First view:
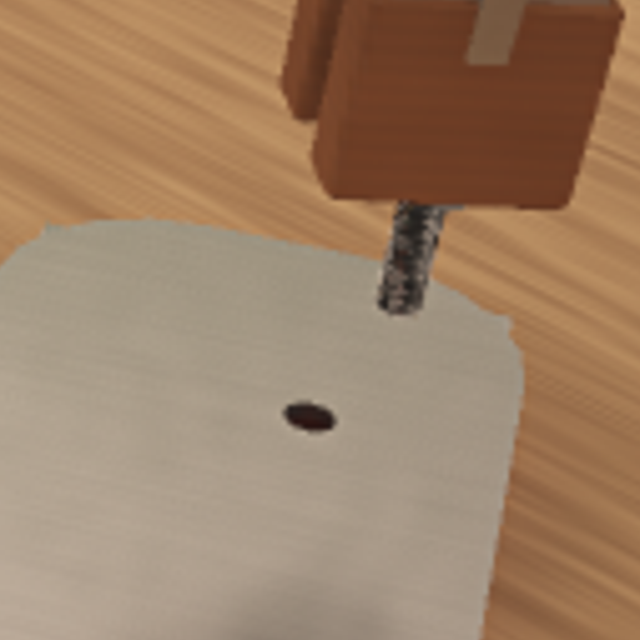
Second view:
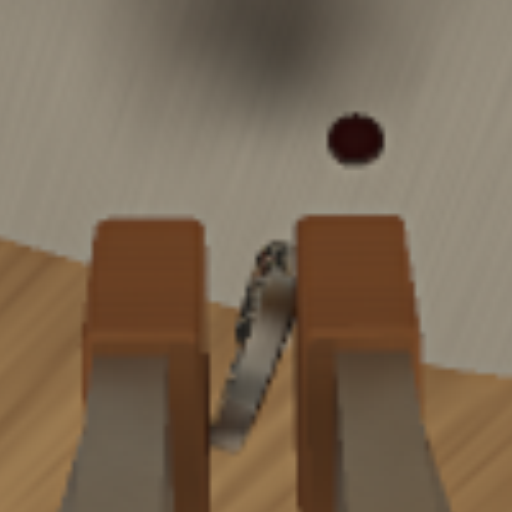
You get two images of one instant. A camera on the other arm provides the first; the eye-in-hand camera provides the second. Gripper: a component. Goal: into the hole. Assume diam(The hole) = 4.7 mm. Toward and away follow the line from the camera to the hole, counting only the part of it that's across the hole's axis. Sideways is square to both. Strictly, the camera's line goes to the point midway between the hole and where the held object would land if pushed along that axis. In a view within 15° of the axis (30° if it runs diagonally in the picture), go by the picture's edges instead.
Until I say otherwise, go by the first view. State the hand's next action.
Tilt the component's rear end 6 deg further from the camera, pivoting on its leading end. Move the component 4.9 mm to the left and 4.7 mm further from the camera. Then guide it straight in.
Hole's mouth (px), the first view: [309, 417]
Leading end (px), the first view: [397, 305]
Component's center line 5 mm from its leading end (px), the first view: [409, 259]
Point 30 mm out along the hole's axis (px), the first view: [379, 124]
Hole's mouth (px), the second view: [355, 140]
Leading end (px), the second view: [281, 263]
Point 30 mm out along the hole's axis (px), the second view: [366, 309]
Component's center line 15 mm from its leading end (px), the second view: [258, 348]
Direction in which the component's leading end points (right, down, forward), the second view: [0.13, -0.22, 0.97]
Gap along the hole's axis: 15.8 mm
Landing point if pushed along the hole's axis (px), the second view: [282, 178]
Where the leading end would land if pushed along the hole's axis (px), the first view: [359, 456]

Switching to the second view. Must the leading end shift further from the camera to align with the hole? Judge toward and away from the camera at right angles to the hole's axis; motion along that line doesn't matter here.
No

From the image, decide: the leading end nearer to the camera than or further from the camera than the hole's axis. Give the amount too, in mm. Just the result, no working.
3.1 mm further
